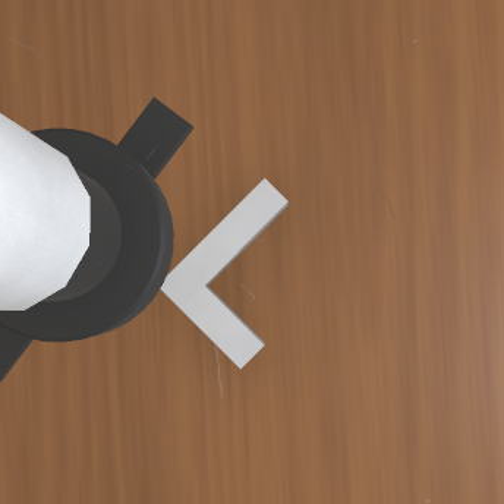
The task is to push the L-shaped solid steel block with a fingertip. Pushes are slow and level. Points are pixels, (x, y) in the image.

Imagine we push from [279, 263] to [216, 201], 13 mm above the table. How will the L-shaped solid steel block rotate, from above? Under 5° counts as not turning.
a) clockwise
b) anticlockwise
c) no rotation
b
